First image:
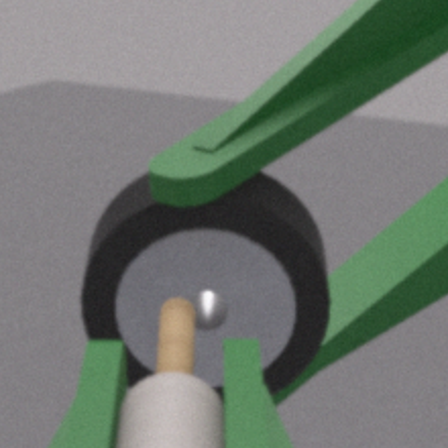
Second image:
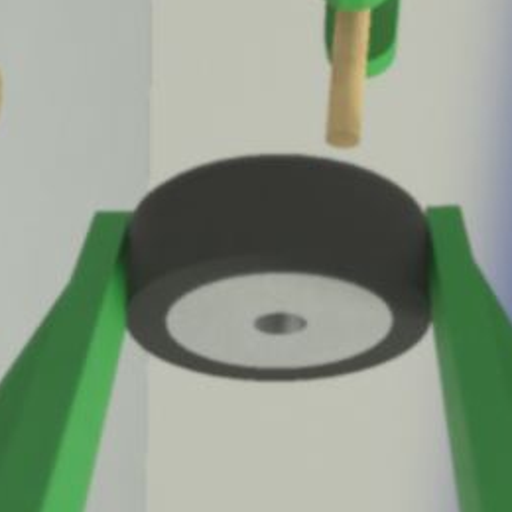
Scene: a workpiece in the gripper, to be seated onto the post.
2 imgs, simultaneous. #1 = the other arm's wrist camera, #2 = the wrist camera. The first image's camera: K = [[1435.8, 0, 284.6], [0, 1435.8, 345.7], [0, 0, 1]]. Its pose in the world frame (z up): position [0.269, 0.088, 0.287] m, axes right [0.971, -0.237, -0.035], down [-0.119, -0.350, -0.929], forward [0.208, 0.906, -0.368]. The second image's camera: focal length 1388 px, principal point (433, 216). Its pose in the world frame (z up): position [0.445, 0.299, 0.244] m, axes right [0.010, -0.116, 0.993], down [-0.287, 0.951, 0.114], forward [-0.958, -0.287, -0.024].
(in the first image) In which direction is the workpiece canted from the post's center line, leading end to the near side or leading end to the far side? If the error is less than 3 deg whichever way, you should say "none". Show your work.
Leading end at (205, 311)
10 mm back along its center line: (207, 274)
If it were straight, that would be at (206, 281)
The difference has a component of 6.4 px to the near side
At about 6.86 px/mm, that's 6.4 / 6.86 = 0.9 mm
Its rear end leans asin(0.9 / 10) = 5° that way, so its leading end points to the far side
Final answer: Far side
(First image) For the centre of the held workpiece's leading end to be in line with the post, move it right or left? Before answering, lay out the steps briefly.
Leading end at (205, 311), post at (177, 313)
Gap along the axis ≈ 13.2 mm
Pushed straight on, it lands at (205, 356)
Its miss has a component of 29.0 px right
Scale that way ≈ 8.41 px/mm
Offset = 29.0 / 8.41 = 3.4 mm
Final answer: Left
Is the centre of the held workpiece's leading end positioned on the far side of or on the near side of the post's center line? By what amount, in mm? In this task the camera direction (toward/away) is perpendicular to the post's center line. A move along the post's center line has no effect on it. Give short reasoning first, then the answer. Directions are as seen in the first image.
The first image: leading end at (205, 311), post at (177, 313)
The second image: leading end at (280, 226), post at (342, 140)
Let g be the gap along the axis, d the offset away from the first image's camera, and s the offset to the right in the first image
s ≈ 3.5 mm
In the first image it looks 0.4 mm out along the axis: 0.41 g - 0.91 d + 0.02 s = 0.4
In the second image it looks 10.0 mm out along the axis: 0.86 g + 0.08 d - 0.51 s = 10.0
Solving: g = 13.2 mm, d = 5.6 mm
Final answer: Far side, 5.6 mm
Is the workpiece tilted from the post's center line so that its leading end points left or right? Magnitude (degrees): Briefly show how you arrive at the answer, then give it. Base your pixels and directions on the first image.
Leading end at (205, 311)
10 mm back along its center line: (207, 274)
If it were straight, that would be at (206, 281)
The difference has a component of 1.1 px right
At about 7.45 px/mm, that's 1.1 / 7.45 = 0.1 mm
Its rear end leans asin(0.1 / 10) = 1° that way, so its leading end points left
Final answer: Left, 1 deg
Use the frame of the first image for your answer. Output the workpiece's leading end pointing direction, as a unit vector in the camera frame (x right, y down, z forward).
[0.03, 0.51, -0.86]
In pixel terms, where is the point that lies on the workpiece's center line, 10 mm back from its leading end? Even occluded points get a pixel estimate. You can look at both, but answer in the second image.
(280, 308)
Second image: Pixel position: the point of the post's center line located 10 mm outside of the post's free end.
(336, 216)
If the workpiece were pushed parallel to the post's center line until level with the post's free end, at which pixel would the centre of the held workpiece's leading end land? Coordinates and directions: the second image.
(290, 124)
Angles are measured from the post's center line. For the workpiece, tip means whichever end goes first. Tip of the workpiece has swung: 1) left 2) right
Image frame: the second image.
1
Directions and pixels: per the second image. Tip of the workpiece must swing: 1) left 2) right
2
